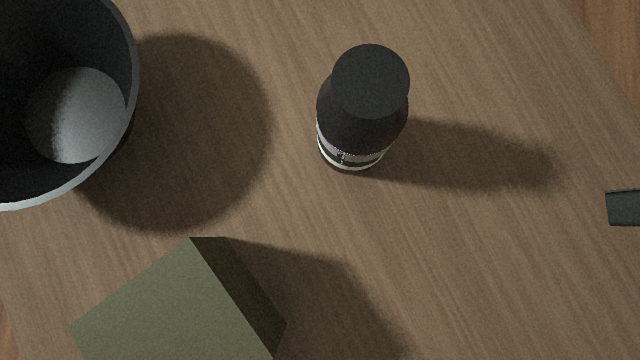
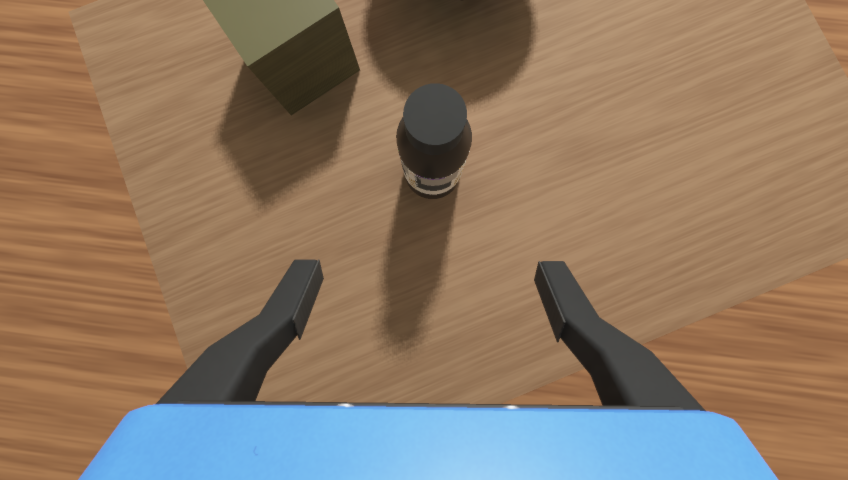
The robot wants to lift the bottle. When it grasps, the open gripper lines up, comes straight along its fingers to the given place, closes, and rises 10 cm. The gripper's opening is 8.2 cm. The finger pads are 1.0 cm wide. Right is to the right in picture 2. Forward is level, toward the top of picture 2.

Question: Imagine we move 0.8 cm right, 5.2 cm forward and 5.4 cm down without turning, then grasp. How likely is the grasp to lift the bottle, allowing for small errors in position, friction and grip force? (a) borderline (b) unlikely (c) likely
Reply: b
